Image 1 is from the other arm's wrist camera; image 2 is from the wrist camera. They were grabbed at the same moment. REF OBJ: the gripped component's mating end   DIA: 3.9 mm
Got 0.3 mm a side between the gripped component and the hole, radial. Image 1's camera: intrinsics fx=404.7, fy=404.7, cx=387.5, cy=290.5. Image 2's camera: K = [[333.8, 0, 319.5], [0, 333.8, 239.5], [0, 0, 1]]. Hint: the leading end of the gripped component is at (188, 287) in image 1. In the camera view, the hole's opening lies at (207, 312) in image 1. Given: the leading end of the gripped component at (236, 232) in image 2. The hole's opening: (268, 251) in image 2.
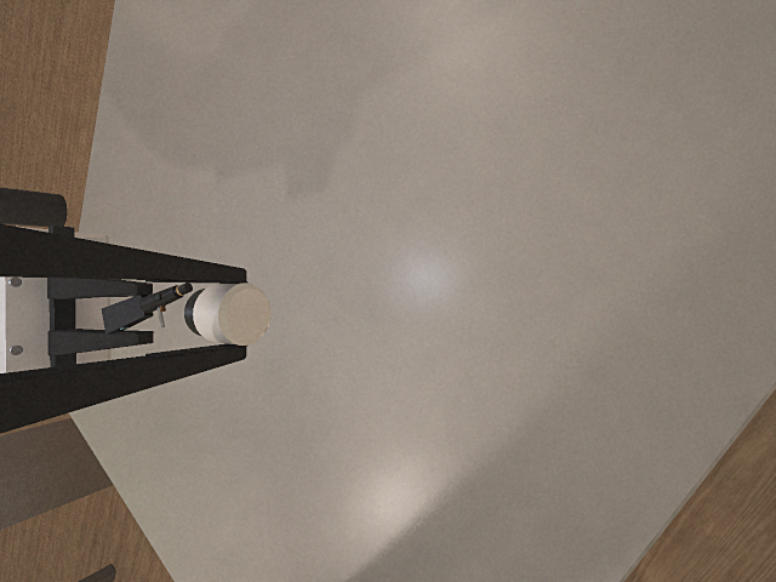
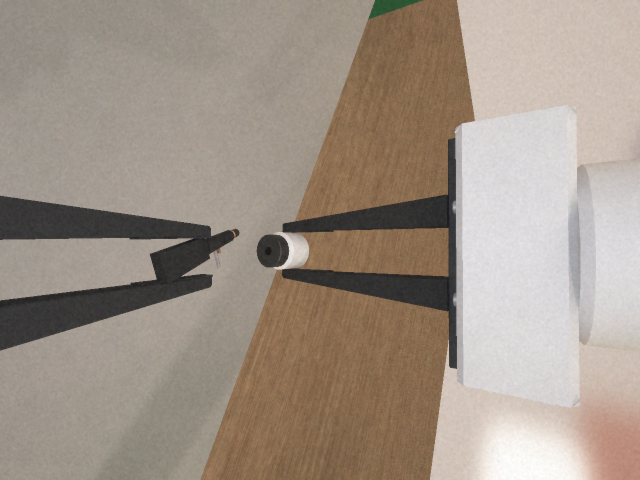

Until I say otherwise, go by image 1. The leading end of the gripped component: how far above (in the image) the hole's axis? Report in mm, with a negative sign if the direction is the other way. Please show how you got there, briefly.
Leading end at (188, 287), hole at (207, 312)
Gap along the axis ≈ 18.4 mm
Pushed straight in, it lands at (216, 286)
Its miss has a component of 25.5 px up in the image
Scale that way ≈ 2.78 px/mm
Offset = 25.5 / 2.78 = 9.2 mm
So: 9.2
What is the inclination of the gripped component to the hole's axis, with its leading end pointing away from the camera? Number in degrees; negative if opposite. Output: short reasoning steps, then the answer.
Leading end at (188, 287)
30 mm back along its center line: (137, 309)
If it were straight, that would be at (150, 287)
The difference has a component of 15.2 px closer to the camera
At about 2.51 px/mm, that's 15.2 / 2.51 = 6.1 mm
Its tail end leans asin(6.1 / 30) = 12° that way, so its leading end points farther from the camera
So: 12
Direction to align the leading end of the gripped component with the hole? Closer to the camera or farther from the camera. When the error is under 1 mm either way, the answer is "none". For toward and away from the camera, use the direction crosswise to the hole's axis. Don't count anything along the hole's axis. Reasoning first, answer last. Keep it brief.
Image 1: leading end at (188, 287), hole at (207, 312)
Image 2: leading end at (236, 232), hole at (268, 251)
Let g be the gap along the axis, d the offset away from image 1's camera, and s the offset downward in image 1
s ≈ -9.2 mm
In image 1 it looks 7.3 mm out along the axis: 0.53 g - 0.85 d - 0.05 s = 7.3
In image 2 it looks 15.0 mm out along the axis: 0.67 g + 0.74 d - 0.01 s = 15.0
Solving: g = 18.4 mm, d = 3.5 mm
So: Closer
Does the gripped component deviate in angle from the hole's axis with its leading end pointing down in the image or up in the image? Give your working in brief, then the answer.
Leading end at (188, 287)
30 mm back along its center line: (137, 309)
If it were straight, that would be at (150, 287)
The difference has a component of 22.0 px down in the image
At about 2.36 px/mm, that's 22.0 / 2.36 = 9.3 mm
Its tail end leans asin(9.3 / 30) = 18° that way, so its leading end points up in the image
So: Up
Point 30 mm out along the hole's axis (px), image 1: (163, 310)
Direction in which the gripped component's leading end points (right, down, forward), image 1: [0.89, -0.30, -0.35]
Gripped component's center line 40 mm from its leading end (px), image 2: (175, 261)
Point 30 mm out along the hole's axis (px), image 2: (221, 251)
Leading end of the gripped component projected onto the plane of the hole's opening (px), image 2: (263, 233)
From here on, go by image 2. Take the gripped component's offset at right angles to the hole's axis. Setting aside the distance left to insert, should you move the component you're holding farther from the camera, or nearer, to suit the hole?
Nearer
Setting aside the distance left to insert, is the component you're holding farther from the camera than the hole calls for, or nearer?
Farther
